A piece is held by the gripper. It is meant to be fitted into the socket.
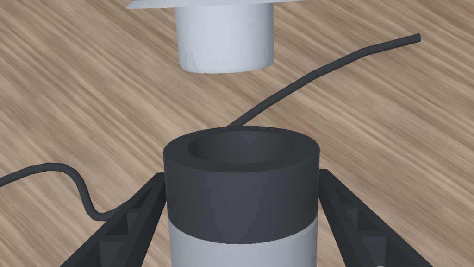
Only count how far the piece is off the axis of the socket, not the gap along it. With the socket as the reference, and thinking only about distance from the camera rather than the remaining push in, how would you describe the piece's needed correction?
Closer to the camera
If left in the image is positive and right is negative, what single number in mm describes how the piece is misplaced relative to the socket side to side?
+3.5 mm
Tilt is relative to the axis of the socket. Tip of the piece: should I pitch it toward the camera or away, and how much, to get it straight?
Toward, 2.0°
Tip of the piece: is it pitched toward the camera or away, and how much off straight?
Away, 2.0°
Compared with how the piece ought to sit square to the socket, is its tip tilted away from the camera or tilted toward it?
Away from the camera
